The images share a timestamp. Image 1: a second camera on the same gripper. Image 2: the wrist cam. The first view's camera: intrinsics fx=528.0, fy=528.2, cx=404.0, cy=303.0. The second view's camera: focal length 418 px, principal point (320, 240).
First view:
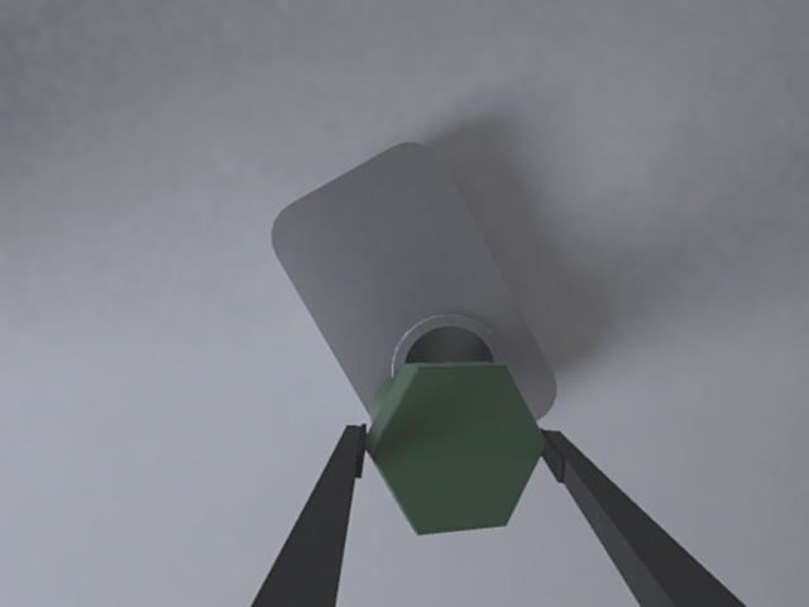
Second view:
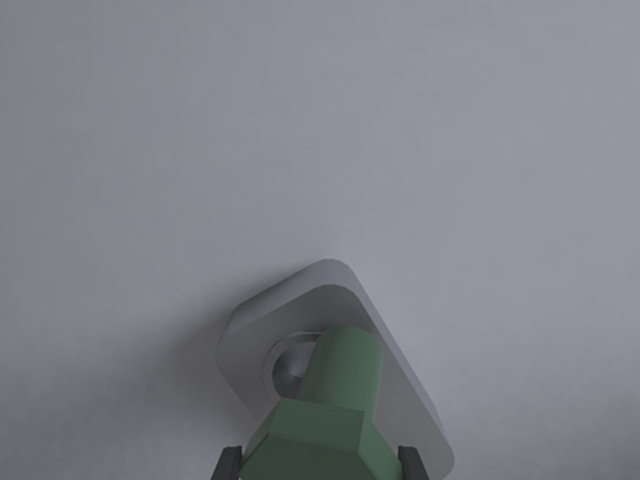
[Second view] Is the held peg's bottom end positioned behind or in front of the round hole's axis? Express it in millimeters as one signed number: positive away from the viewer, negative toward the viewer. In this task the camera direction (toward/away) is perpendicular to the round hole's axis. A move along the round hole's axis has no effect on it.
-11.8
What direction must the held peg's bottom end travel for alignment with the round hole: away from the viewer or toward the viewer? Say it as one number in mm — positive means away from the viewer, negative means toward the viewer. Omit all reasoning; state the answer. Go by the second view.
11.8
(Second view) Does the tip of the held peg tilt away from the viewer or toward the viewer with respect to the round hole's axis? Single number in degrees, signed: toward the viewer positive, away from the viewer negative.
10
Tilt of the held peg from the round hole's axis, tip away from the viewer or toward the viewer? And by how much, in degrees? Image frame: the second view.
10° toward
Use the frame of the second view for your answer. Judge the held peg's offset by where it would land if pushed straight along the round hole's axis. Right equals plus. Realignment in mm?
-13.5 mm
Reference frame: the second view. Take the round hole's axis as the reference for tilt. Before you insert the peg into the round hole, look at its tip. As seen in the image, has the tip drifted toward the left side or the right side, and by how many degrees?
The right side, 14 degrees
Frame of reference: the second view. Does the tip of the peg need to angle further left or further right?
Further left
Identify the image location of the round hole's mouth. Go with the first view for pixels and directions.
(449, 370)
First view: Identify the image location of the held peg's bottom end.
(407, 411)
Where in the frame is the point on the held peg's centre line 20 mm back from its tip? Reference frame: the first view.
(425, 423)
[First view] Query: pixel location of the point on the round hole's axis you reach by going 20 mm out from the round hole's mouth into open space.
(456, 390)
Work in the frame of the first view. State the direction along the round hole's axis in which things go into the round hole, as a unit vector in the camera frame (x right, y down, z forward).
[-0.01, -0.15, 0.99]
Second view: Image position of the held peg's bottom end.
(348, 352)
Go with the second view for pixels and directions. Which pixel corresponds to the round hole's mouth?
(311, 376)
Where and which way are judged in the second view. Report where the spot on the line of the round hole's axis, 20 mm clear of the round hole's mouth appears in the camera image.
(310, 415)
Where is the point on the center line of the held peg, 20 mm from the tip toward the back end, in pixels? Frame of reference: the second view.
(337, 397)
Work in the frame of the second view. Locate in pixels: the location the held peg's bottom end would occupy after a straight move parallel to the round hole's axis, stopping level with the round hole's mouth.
(348, 347)
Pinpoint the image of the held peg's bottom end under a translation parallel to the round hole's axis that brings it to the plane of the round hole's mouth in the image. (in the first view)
(407, 407)
